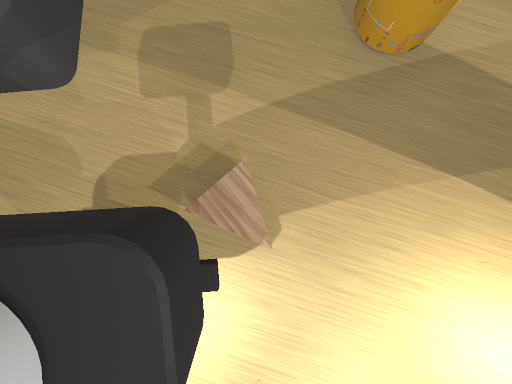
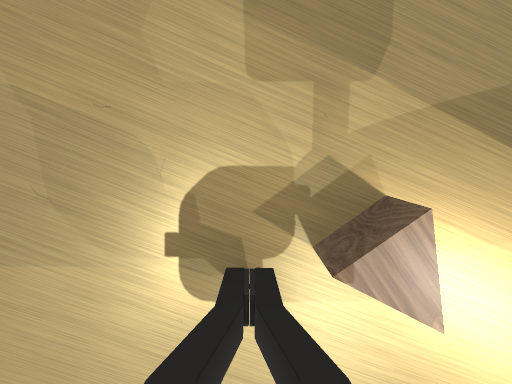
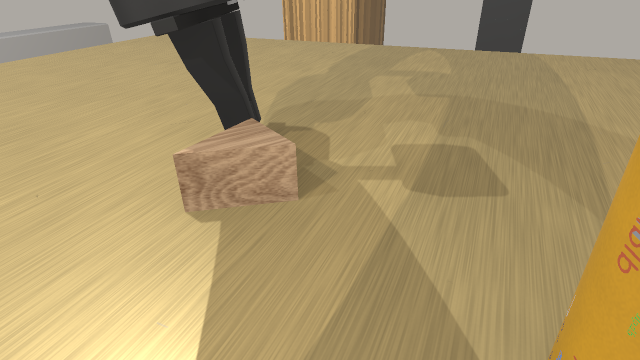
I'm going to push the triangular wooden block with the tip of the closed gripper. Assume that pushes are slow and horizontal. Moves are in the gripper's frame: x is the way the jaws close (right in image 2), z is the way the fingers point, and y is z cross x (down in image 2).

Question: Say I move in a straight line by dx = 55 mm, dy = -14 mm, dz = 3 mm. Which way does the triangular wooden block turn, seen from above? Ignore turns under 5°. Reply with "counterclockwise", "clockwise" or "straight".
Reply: clockwise
